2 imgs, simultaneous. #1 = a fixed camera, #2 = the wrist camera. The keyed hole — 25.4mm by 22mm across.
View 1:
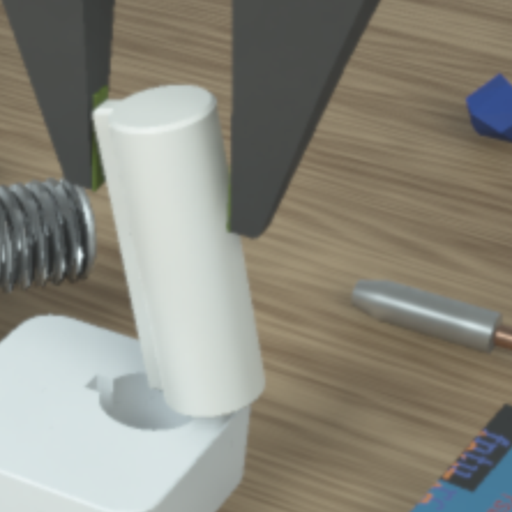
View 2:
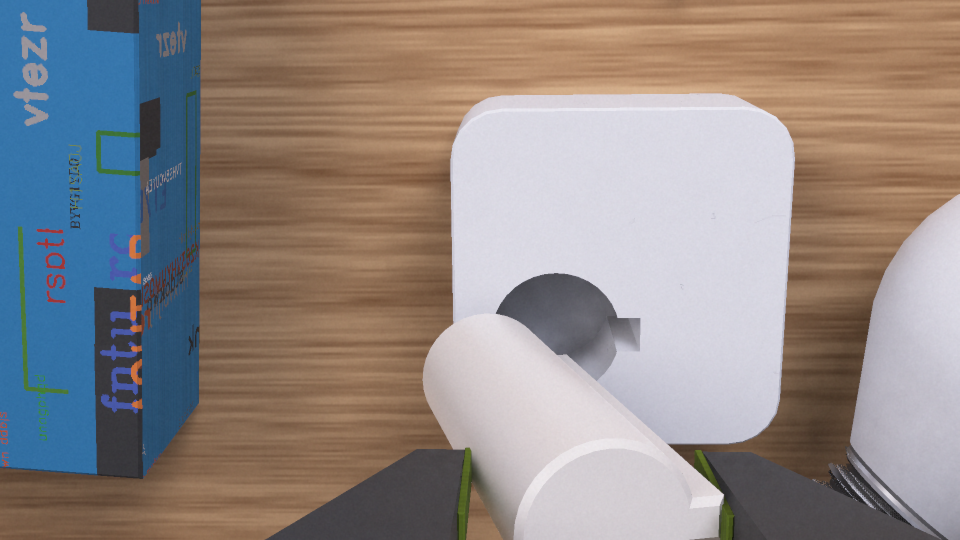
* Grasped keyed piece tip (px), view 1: (215, 392)
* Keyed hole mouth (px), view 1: (150, 400)
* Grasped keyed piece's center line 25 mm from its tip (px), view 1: (195, 289)
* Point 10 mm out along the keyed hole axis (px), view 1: (153, 361)
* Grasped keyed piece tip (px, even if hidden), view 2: (484, 374)
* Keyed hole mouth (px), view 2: (555, 335)
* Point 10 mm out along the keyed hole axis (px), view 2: (558, 354)
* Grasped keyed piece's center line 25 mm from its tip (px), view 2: (519, 419)
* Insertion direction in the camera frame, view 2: [0.03, -0.26, 0.97]
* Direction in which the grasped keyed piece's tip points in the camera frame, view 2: [-0.21, -0.18, 0.96]
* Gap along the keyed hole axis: 3 mm
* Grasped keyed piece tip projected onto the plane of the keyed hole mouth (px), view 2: (484, 367)
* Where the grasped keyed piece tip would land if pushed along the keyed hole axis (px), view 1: (213, 405)

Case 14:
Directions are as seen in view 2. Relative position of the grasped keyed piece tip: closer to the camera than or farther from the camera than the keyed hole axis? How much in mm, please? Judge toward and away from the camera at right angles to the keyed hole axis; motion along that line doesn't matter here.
6 mm farther

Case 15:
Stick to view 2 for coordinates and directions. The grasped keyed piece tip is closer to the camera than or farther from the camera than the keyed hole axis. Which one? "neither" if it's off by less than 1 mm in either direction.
Farther

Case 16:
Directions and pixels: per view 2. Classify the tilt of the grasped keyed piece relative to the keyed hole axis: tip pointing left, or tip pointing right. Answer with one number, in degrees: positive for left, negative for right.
14

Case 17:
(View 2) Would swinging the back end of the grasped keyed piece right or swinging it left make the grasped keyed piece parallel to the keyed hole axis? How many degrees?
14 degrees left

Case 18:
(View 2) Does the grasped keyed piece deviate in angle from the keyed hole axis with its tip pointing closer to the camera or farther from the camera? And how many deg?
4 degrees farther

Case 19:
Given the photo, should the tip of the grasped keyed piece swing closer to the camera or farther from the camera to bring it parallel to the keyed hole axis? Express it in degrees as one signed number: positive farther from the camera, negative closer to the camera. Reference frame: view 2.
-4

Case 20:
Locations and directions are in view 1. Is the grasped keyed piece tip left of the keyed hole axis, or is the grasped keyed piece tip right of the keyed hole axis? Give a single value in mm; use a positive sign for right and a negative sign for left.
14

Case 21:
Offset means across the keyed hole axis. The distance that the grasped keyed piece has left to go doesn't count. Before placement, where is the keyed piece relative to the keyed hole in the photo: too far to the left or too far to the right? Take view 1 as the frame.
It's too far to the right.
